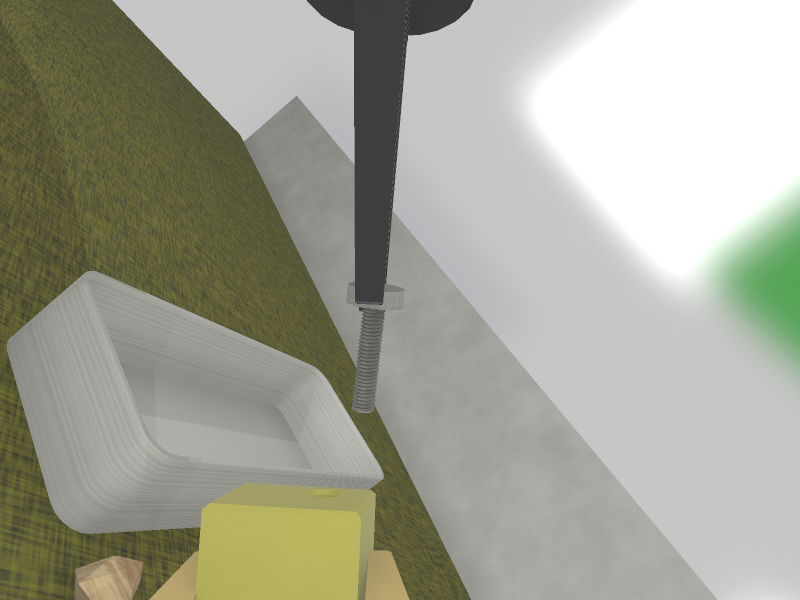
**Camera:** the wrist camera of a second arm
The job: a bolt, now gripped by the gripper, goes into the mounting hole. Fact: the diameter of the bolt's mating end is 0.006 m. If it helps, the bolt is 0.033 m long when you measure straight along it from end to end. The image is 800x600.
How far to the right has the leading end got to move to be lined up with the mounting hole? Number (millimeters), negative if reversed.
-9.1

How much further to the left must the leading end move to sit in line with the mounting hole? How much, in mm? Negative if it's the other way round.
9.1

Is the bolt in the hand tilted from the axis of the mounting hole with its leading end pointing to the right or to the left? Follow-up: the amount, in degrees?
Left, 3°

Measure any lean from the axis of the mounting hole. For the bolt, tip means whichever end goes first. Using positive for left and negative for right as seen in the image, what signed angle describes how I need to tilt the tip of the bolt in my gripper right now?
-3°

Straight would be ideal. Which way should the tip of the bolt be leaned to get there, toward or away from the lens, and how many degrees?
Toward the lens, 17°

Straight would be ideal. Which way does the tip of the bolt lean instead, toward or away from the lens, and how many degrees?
Away from the lens, 17°

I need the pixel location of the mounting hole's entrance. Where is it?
(323, 493)

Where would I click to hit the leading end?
(362, 409)

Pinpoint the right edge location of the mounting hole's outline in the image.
(337, 493)

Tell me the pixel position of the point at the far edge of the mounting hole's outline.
(324, 490)

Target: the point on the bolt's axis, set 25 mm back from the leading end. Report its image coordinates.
(373, 316)

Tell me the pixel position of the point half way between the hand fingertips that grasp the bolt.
(370, 307)

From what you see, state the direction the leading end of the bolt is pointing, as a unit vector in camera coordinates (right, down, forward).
[-0.12, 0.98, 0.17]

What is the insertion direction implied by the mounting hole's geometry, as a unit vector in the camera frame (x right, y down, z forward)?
[-0.04, 0.99, -0.12]

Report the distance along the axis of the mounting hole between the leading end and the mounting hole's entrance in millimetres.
21.6 mm

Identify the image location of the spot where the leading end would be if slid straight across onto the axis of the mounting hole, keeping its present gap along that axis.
(328, 407)

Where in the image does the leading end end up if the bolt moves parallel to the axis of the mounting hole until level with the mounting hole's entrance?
(359, 494)
